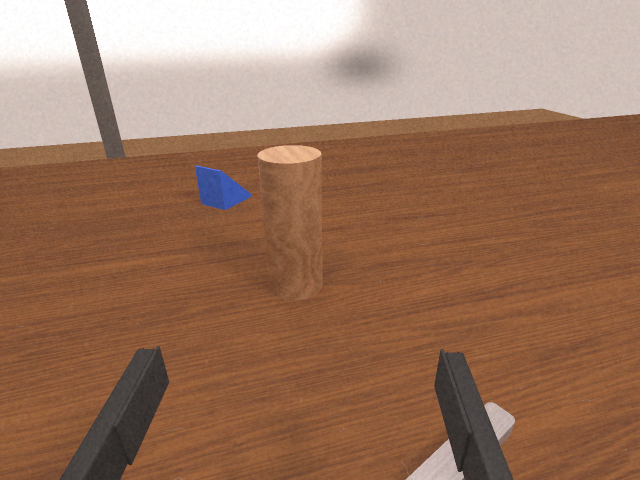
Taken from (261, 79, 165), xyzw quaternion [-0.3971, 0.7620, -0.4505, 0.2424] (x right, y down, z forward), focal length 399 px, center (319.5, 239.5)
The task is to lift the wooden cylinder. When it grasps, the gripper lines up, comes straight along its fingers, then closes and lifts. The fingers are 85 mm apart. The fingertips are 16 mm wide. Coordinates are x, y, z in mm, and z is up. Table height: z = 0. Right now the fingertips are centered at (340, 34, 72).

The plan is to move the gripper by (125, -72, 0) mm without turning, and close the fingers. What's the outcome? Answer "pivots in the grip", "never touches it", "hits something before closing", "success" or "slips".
success
